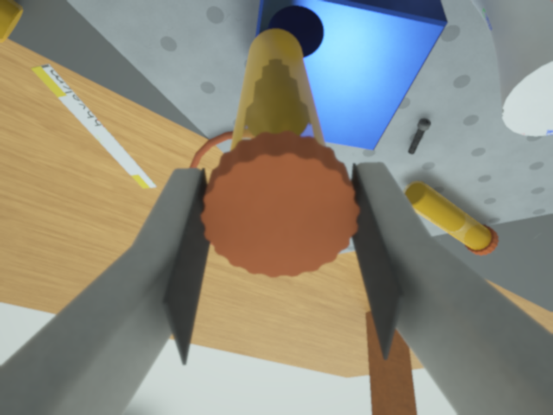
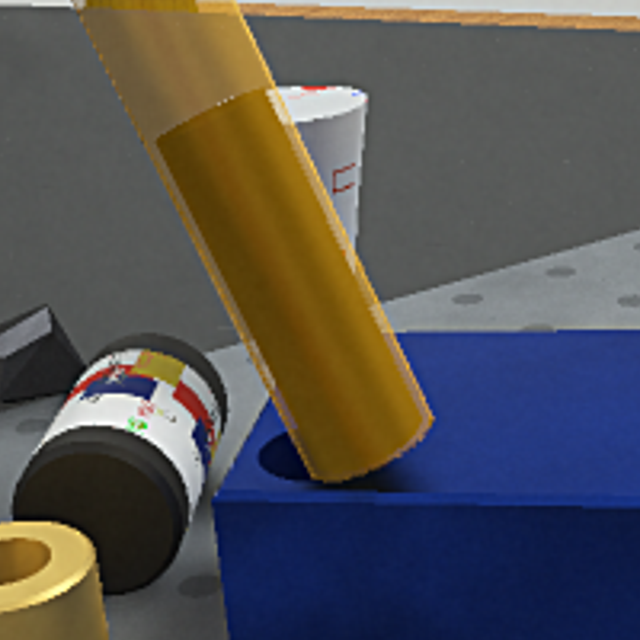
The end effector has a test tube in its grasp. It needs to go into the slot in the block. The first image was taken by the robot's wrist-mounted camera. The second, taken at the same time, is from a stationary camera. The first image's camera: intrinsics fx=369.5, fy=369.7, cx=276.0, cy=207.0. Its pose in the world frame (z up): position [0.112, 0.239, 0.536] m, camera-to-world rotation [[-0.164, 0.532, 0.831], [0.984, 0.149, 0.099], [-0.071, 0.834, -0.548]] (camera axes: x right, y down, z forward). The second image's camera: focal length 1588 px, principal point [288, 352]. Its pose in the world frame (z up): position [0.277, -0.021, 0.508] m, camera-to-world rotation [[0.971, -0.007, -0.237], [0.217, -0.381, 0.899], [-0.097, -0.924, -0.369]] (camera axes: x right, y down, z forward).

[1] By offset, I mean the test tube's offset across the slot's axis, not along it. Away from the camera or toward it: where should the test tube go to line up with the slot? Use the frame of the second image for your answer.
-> Away from it

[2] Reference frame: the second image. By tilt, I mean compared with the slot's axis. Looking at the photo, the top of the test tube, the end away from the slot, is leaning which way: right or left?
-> left

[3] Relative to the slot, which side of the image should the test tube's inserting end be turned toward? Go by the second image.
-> Left

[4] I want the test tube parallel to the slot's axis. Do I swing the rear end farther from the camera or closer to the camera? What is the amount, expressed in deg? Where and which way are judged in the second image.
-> 6° closer

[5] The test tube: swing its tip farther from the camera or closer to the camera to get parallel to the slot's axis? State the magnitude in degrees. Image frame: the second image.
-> 6° farther
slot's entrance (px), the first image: [295, 33]
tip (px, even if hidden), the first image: [275, 57]
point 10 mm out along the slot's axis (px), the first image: [294, 46]
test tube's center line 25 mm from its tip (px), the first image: [275, 73]
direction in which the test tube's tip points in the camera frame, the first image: [-0.01, -0.59, 0.80]
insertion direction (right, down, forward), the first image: [0.07, -0.83, 0.55]
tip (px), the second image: [373, 448]
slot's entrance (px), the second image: [324, 451]
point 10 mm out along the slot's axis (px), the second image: [319, 405]
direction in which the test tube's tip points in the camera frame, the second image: [0.43, 0.87, 0.24]
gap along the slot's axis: 4.3 mm
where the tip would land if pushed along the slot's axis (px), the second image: [374, 469]
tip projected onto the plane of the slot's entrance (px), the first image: [275, 52]

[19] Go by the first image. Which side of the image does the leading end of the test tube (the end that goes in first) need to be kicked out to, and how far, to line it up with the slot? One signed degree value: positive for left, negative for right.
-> -3°
